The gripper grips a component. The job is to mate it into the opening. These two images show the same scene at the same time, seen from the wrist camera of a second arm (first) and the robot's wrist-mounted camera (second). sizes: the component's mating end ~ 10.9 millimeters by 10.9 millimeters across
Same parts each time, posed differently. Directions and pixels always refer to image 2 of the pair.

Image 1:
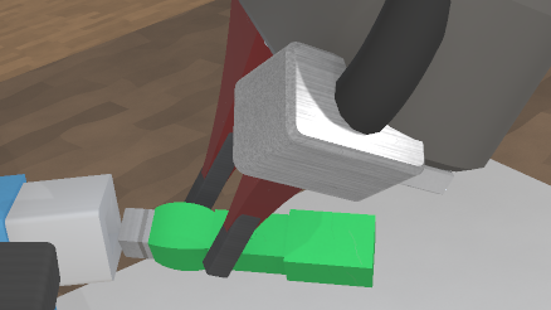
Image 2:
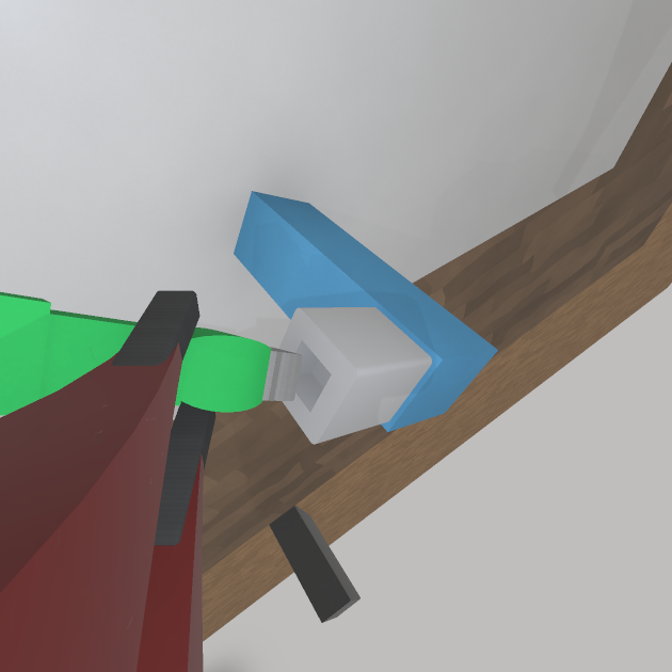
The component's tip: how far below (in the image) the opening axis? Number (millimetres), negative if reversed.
-1.4
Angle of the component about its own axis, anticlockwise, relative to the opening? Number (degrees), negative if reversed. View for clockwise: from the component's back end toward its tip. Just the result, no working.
30.8
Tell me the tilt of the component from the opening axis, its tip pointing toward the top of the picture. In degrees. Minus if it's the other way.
-10.2
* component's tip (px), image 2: (285, 373)
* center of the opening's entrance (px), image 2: (306, 376)
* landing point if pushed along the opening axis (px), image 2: (294, 371)

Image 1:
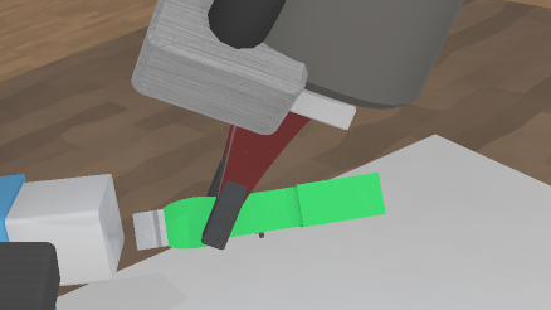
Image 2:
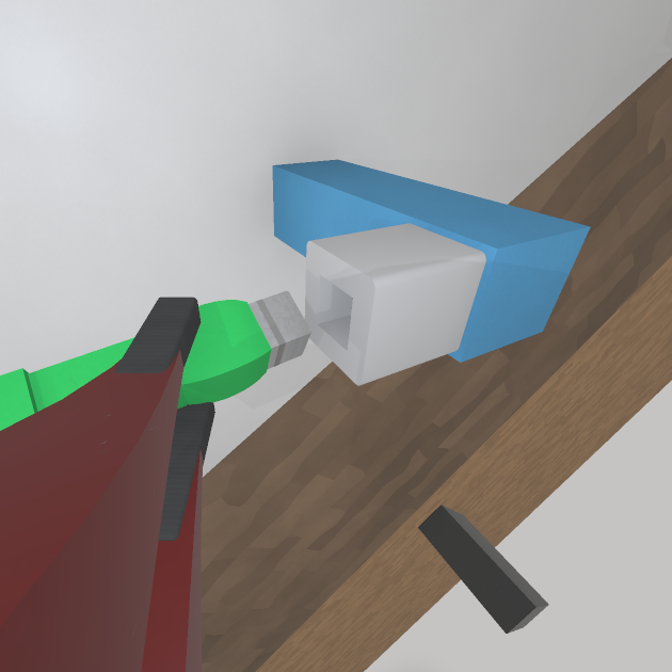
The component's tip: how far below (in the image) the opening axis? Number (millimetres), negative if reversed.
0.3
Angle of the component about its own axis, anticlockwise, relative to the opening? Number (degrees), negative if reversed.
-30.0
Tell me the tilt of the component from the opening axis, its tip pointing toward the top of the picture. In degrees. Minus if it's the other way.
5.4
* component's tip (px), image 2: (296, 323)
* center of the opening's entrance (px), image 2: (333, 312)
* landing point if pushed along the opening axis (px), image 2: (320, 317)

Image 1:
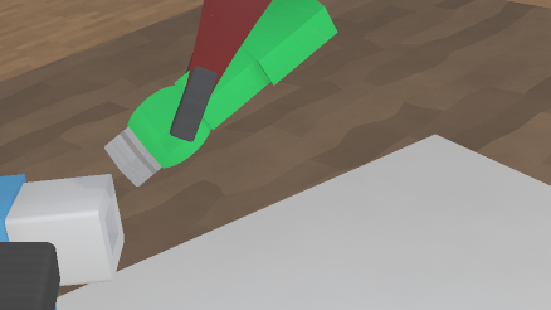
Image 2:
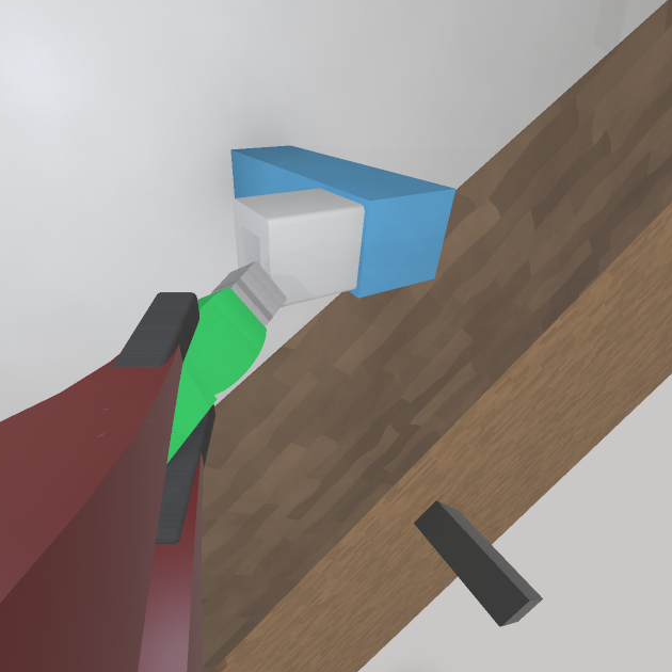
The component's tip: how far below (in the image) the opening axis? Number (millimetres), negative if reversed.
7.5
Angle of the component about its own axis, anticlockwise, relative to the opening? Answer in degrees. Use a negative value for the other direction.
26.6
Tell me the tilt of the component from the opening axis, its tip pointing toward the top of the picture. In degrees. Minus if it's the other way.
29.8
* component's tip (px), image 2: (259, 284)
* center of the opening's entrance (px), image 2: (251, 253)
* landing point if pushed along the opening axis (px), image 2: (283, 279)

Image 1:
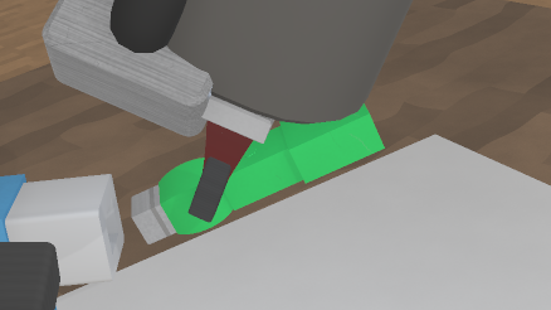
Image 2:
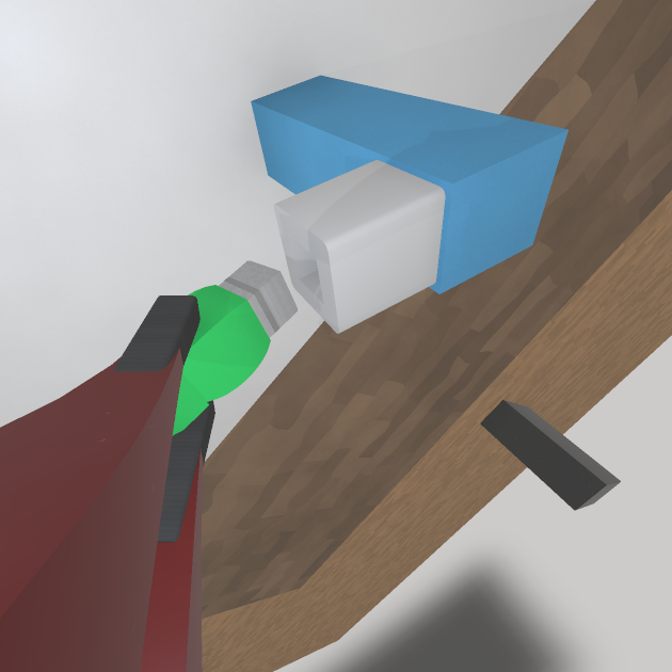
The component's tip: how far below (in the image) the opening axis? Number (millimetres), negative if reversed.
-0.1
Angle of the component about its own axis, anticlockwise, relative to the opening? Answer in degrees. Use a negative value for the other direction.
5.7
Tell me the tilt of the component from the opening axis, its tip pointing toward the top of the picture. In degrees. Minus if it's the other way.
15.3
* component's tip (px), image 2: (274, 284)
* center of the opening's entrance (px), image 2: (306, 269)
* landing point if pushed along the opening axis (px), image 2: (309, 267)

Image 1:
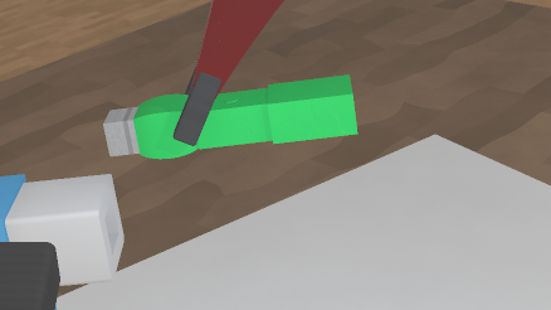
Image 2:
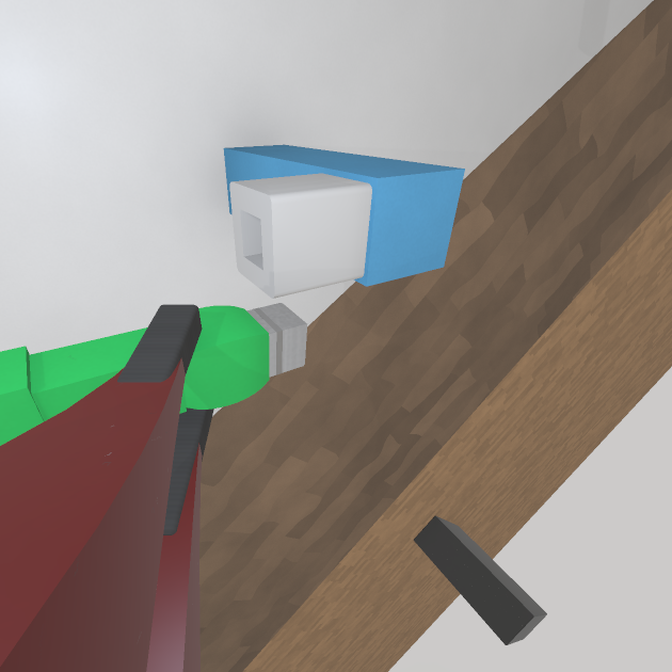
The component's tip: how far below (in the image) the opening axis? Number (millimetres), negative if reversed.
23.6
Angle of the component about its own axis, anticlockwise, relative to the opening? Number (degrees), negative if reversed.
-2.9
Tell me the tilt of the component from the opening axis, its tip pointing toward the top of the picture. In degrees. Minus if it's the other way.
-0.3
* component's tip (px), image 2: (294, 333)
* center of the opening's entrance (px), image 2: (251, 239)
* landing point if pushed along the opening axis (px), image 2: (298, 332)

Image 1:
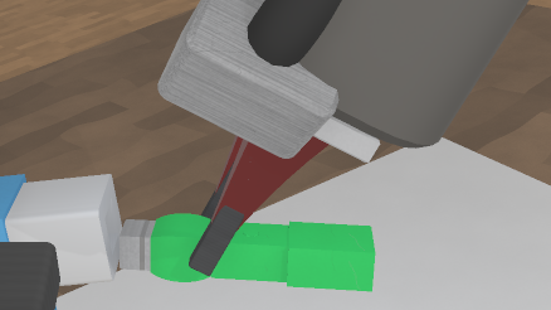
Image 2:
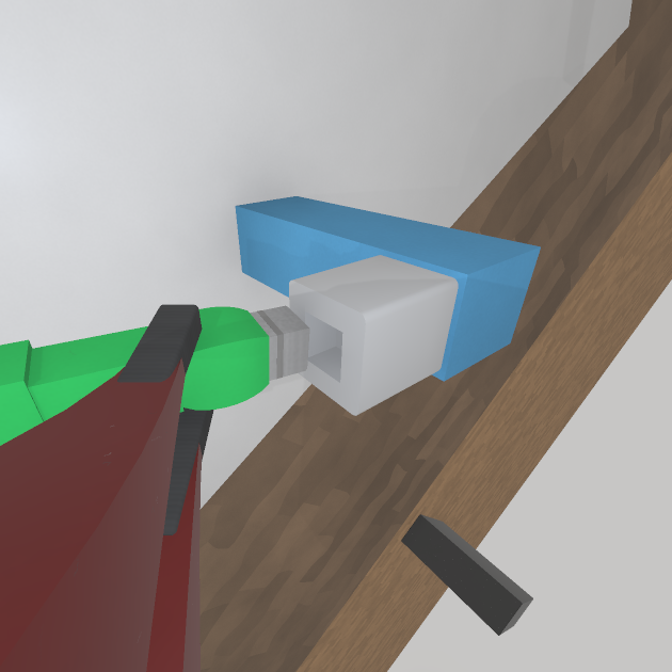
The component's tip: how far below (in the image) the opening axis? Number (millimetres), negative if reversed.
-3.9
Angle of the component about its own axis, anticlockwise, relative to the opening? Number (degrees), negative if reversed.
-4.1
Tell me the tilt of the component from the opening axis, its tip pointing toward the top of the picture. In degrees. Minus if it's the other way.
-6.8
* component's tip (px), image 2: (297, 337)
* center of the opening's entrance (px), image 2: (322, 346)
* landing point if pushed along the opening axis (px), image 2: (305, 334)
